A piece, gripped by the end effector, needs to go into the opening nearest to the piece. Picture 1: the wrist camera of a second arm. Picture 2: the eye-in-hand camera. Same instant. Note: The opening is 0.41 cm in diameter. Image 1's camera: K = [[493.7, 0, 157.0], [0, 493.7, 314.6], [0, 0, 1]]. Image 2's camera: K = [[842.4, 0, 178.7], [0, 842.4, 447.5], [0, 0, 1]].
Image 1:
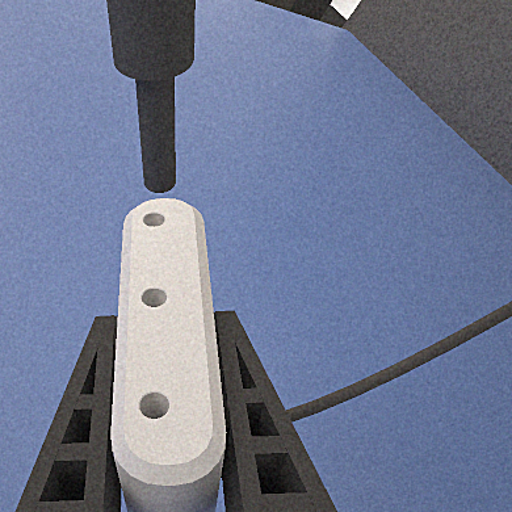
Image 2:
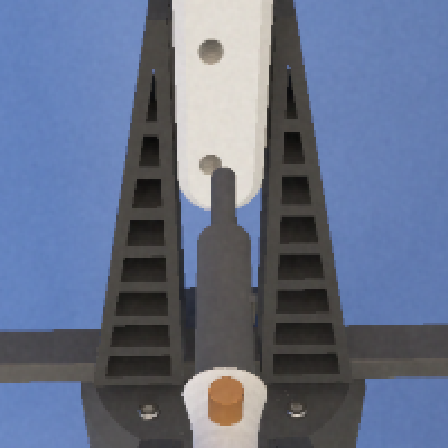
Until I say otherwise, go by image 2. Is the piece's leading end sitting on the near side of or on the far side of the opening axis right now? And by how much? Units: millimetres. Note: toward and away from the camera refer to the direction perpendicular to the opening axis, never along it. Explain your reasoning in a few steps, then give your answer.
Image 2: tip at (223, 176), opening at (211, 52)
Image 1: tip at (159, 182), opening at (154, 297)
Let g be the gap along the axis, d the offset away from image 2's camera, and s the offset to the right in image 2
s ≈ 1.7 mm
In image 2 it looks 16.5 mm out along the axis: 0.4 g + 0.92 d - 0.01 s = 16.5
In image 1 it looks 13.0 mm out along the axis: 0.68 g - 0.74 d - 0.02 s = 13.0
Solving: g = 26.3 mm, d = 6.5 mm
=> 6.5 mm to the far side
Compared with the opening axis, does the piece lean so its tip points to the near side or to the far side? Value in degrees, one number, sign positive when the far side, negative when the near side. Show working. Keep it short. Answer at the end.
If it were straight, the piece would be seen about 31° from end-on
It's seen about 37° from end-on
Its tail end leans 37 - 31 = 6° to the far side, so its tip points to the near side
=> -6
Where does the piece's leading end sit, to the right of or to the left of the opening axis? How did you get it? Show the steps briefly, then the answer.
Tip at (223, 176), opening at (211, 52)
Gap along the axis ≈ 26.3 mm
Pushed straight in, it lands at (221, 91)
Its miss has a component of 10.1 px right
Scale that way ≈ 6.11 px/mm
Offset = 10.1 / 6.11 = 1.7 mm
=> Right
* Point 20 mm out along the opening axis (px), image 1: (147, 194)
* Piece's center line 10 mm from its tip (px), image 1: (156, 102)
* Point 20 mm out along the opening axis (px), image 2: (211, 113)
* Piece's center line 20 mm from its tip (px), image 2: (224, 272)
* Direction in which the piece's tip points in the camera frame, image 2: [0.03, -0.82, 0.57]
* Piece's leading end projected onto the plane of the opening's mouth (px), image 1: (165, 327)
